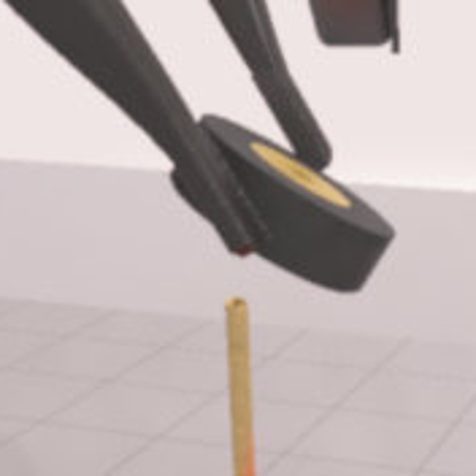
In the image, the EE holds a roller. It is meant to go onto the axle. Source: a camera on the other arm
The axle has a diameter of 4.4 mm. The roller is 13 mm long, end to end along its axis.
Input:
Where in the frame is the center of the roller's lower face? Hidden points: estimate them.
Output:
[265, 234]

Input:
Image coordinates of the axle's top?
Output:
[236, 297]

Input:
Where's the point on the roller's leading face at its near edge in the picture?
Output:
[267, 262]

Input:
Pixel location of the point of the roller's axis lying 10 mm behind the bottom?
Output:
[294, 187]

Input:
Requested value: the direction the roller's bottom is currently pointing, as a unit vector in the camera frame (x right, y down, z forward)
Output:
[-0.54, 0.80, 0.25]

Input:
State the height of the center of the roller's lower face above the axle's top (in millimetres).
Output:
13.8 mm

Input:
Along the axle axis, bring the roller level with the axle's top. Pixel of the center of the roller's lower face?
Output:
[268, 308]

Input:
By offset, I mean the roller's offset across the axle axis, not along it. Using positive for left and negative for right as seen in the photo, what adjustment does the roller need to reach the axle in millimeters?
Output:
+6.0 mm

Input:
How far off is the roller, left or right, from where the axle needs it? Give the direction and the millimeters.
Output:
6.0 mm right

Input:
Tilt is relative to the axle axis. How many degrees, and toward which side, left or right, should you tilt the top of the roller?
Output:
32 degrees, left

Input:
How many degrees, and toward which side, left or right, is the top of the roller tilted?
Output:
32 degrees, right

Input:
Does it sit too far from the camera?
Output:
No.

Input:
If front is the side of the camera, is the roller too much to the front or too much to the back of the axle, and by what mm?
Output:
Too much to the front, 8.0 mm.
